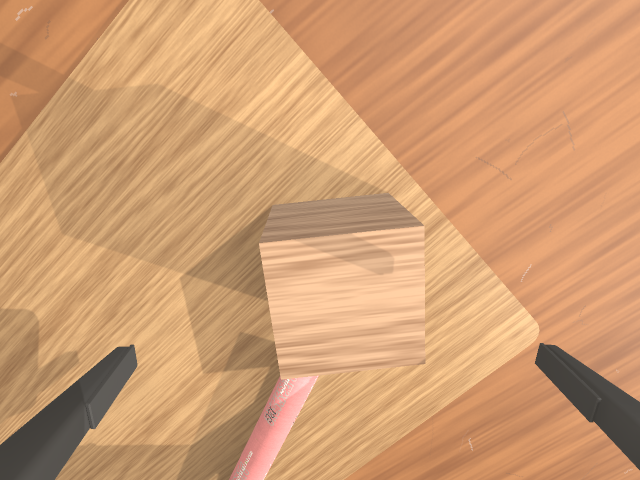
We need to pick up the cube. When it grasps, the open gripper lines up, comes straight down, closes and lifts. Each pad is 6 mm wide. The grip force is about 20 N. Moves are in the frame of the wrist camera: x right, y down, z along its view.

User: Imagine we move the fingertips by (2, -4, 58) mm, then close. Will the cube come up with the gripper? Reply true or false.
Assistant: true

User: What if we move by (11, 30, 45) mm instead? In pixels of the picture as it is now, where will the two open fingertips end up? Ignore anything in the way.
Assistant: (227, 397) and (496, 394)

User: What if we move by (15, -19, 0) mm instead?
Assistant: (194, 279) and (591, 281)

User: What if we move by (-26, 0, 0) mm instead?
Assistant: (32, 354) and (438, 352)

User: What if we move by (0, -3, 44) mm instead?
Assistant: (195, 308) and (468, 308)

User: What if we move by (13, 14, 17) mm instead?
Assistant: (209, 383) and (548, 381)
